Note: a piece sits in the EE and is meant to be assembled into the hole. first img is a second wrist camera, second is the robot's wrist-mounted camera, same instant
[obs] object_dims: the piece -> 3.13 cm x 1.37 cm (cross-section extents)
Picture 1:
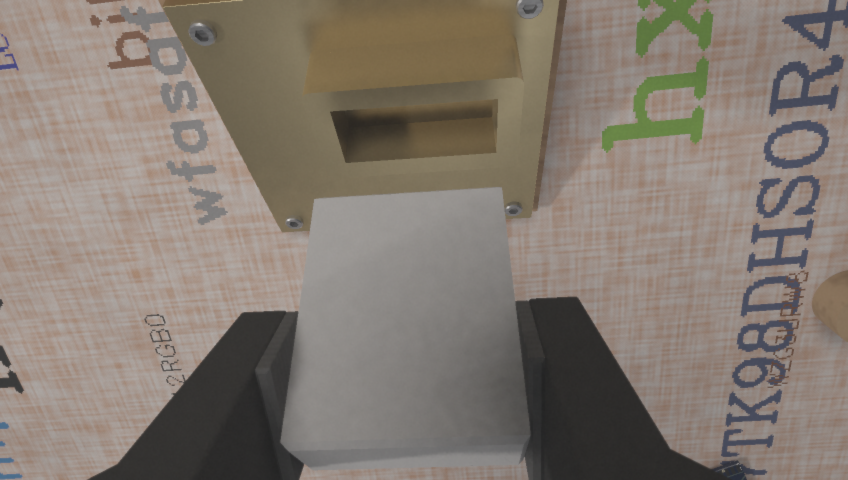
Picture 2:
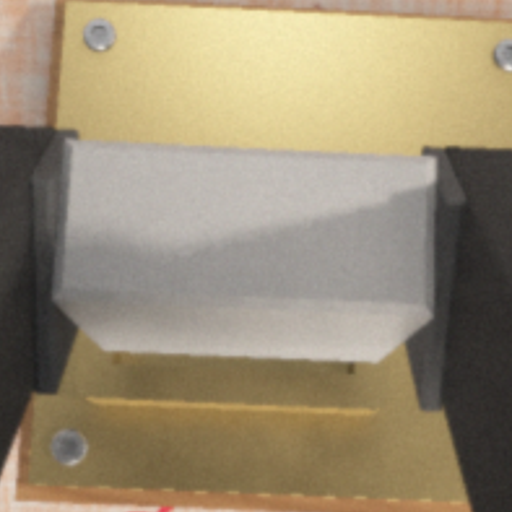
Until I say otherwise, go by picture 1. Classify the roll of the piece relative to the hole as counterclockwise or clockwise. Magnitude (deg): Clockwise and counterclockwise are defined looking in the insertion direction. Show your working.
Across its leading end, its midline runs from [329, 218] to [495, 208]
Matched to the hole, that would run from [329, 218] to [495, 208]
So it's rolled about 0°
=> 0°
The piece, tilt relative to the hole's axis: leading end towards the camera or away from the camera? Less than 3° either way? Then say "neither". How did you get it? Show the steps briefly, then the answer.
If it were straight, the piece would be seen about 52° from end-on
It's seen about 53° from end-on
Its rear end leans 53 - 52 = 1° away from the camera, so its leading end points towards the camera
=> neither
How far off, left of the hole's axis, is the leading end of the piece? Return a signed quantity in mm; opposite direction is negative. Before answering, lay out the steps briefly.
Leading end at [411, 213], hole at [416, 133]
Gap along the axis ≈ 21.0 mm
Pushed straight in, it lands at [411, 130]
Its miss has a component of 4.9 px left
Scale that way ≈ 4.99 px/mm
Offset = 4.9 / 4.99 = 1.0 mm
=> 1.0
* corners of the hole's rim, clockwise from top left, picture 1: [329, 111], [498, 98], [496, 152], [345, 163]
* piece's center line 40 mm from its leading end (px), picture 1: [409, 450]
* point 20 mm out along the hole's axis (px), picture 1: [416, 211]
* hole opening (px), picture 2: [236, 314]
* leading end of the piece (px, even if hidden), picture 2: [243, 298]
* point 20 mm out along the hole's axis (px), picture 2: [236, 292]
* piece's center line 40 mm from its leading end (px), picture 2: [247, 227]
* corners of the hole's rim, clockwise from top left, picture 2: [119, 255], [357, 266], [355, 373], [112, 363]
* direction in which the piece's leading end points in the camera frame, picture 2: [-0.03, 0.20, 0.98]
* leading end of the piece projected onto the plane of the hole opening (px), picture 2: [243, 320]
